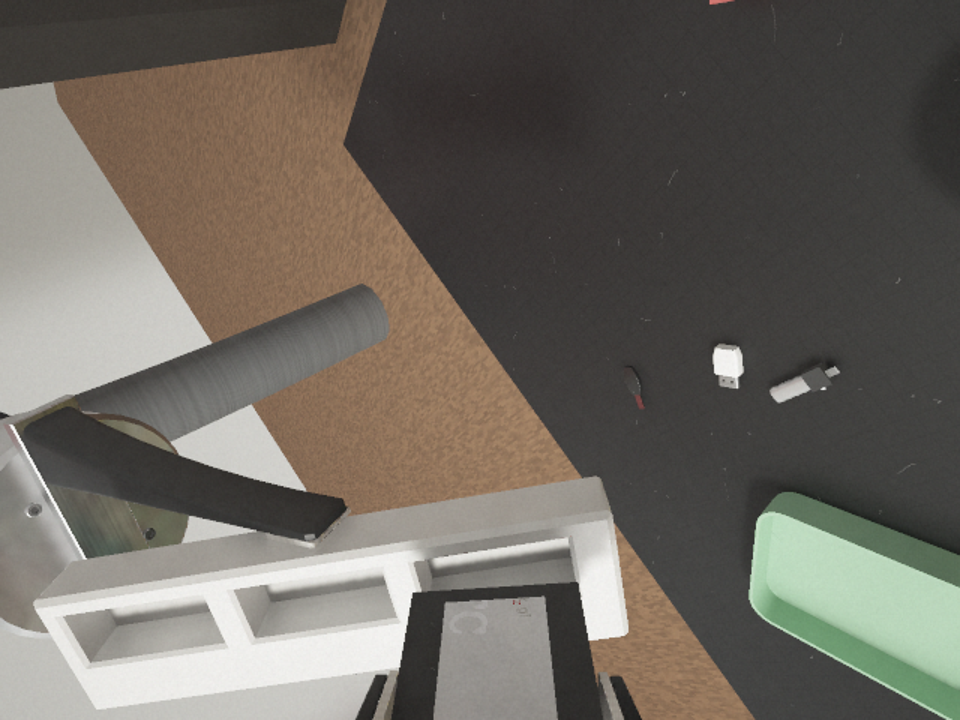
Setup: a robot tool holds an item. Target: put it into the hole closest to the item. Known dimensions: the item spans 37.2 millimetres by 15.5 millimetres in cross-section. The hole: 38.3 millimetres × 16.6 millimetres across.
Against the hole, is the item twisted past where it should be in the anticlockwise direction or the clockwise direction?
clockwise
